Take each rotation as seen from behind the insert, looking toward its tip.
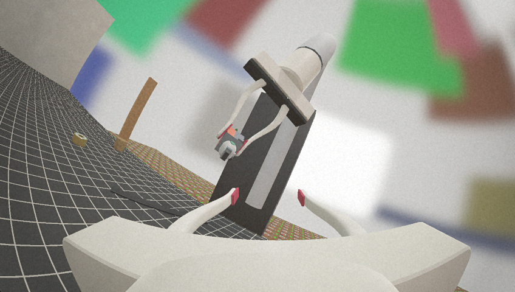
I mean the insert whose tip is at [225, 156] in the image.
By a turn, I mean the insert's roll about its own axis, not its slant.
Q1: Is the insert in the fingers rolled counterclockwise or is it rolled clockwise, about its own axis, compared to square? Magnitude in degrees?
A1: clockwise, 10°
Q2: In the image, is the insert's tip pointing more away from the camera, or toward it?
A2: toward
